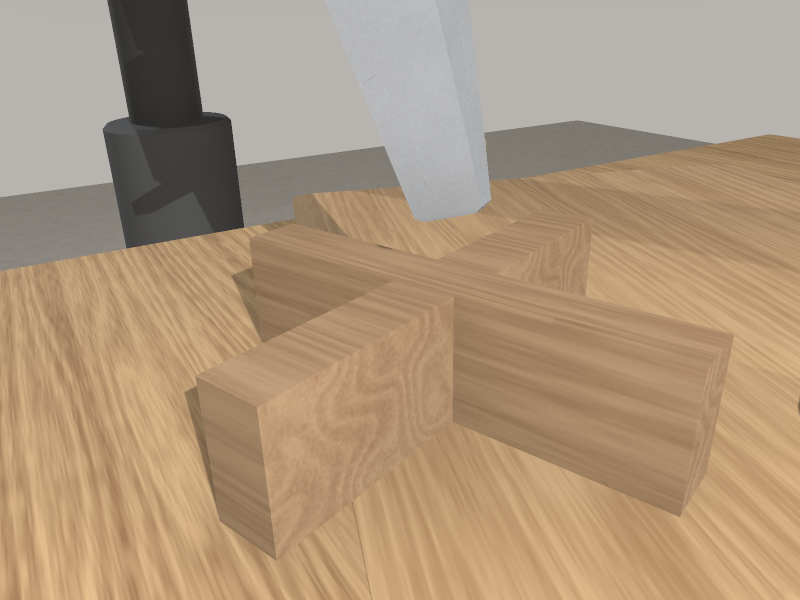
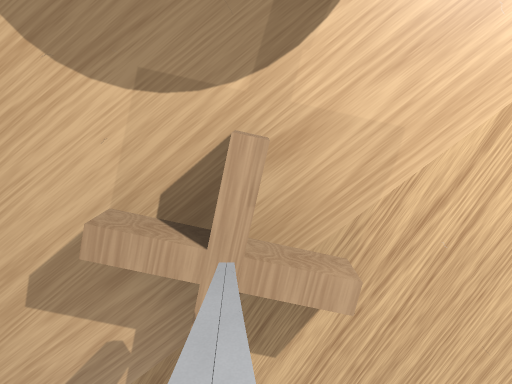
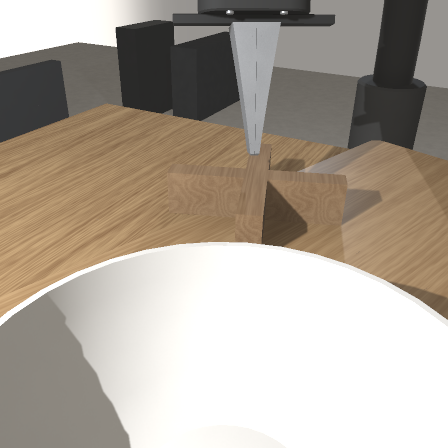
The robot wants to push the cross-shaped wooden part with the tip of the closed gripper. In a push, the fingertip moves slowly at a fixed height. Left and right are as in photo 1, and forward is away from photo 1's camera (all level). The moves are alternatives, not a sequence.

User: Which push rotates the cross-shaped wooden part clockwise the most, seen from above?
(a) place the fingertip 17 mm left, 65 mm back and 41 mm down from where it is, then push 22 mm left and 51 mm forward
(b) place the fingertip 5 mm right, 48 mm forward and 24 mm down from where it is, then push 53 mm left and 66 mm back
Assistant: (a)

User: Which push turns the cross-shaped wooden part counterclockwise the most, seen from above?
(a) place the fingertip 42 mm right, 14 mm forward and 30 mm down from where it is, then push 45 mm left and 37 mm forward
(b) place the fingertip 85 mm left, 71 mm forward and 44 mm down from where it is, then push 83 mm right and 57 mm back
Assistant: (a)

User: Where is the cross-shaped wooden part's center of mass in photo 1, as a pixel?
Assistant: (444, 338)
